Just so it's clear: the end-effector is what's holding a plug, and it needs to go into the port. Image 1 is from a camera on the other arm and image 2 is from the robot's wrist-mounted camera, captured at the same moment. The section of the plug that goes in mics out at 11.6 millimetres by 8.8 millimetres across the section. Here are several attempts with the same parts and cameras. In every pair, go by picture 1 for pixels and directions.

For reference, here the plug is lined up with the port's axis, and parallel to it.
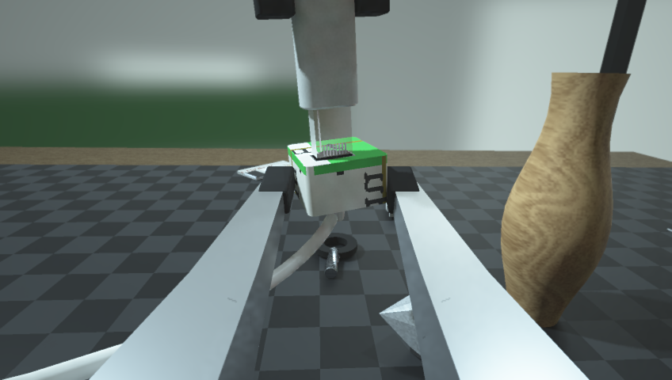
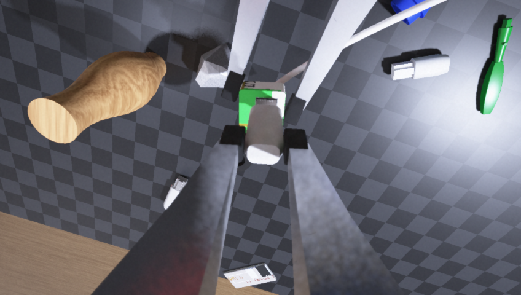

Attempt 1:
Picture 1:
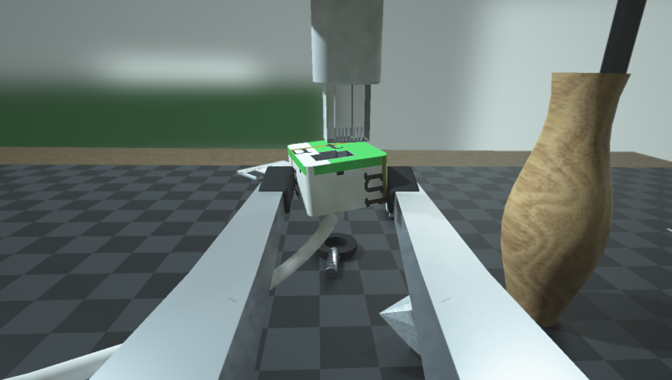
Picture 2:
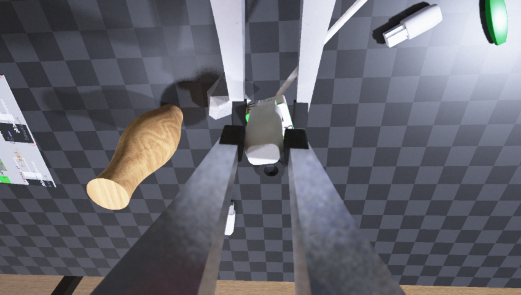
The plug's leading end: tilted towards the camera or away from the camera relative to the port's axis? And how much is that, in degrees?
0°
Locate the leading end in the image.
(346, 140)
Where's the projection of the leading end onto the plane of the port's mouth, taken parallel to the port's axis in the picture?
(347, 166)
